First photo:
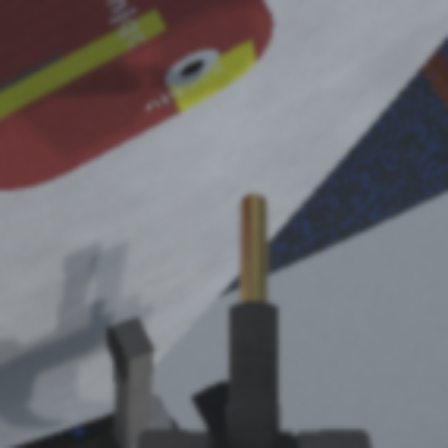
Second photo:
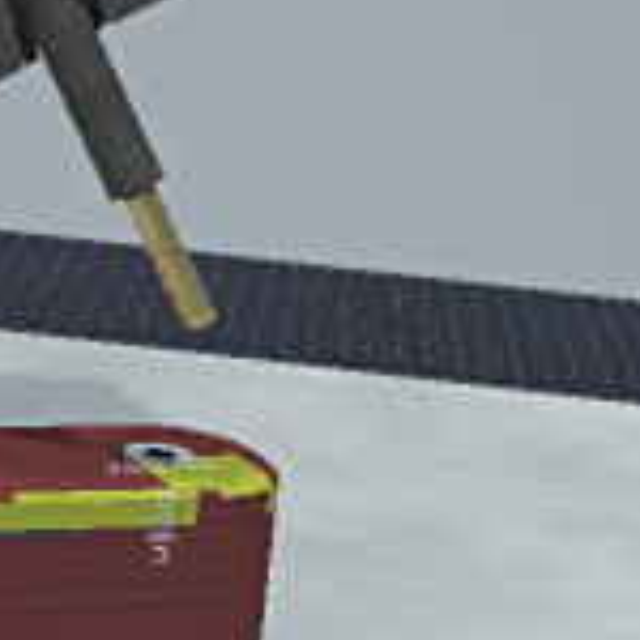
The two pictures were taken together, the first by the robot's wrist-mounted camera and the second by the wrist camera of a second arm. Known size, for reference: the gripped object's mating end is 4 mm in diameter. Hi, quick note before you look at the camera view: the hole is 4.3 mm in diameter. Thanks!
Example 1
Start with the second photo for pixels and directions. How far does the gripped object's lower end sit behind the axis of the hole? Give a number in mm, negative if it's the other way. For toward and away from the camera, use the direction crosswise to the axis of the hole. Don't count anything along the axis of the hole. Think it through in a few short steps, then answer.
The second photo: tip at x=201, y=325, hole at x=159, y=453
The first photo: tip at x=253, y=196, hole at x=192, y=68
Let g be the gap along the axis, d the offset away from the second photo's camera, and s the offset to the right in the second photo
s ≈ 3.5 mm
In the second photo it looks 15.6 mm out along the axis: 0.96 g + 0.27 d = 15.6
In the first photo it looks 21.5 mm out along the axis: 0.92 g - 0.34 d + 0.19 s = 21.5
Solving: g = 19.0 mm, d = -9.8 mm
Answer: -9.8
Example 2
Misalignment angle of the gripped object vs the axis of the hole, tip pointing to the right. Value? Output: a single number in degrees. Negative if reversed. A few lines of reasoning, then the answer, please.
Tip at x=201, y=325
30 mm back along its center line: x=93, y=96
If it were straight, that would be at x=228, y=72
The difference has a component of 131.4 px to the left
At about 8.65 px/mm, that's 131.4 / 8.65 = 15.2 mm
Its rear end leans asin(15.2 / 30) = 30° that way, so its tip points to the right
Answer: 30
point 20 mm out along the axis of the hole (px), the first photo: x=257, y=181
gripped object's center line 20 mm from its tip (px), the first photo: x=253, y=322
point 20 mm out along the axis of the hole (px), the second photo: x=175, y=296
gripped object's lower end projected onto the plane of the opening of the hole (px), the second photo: x=185, y=478
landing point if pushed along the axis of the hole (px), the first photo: x=195, y=95
